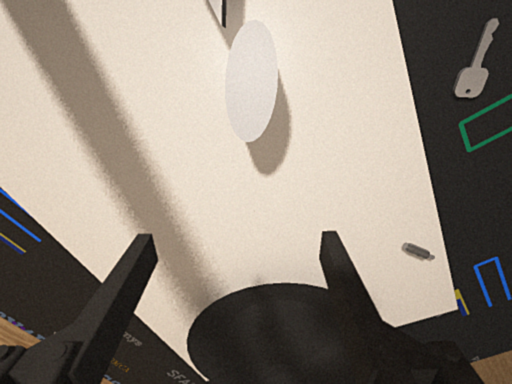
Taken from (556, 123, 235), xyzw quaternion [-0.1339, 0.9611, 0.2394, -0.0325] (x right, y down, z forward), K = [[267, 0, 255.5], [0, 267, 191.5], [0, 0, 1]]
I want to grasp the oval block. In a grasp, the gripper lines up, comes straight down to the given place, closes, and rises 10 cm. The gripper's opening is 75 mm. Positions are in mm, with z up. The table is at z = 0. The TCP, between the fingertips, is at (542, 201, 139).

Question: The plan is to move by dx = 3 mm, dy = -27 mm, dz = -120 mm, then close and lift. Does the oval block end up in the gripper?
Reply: Yes

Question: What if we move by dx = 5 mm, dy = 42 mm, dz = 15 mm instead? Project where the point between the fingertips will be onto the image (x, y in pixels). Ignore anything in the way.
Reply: (203, 331)

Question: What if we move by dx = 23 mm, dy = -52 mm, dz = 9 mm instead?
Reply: (204, 127)

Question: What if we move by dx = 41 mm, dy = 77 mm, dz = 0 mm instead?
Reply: (135, 334)
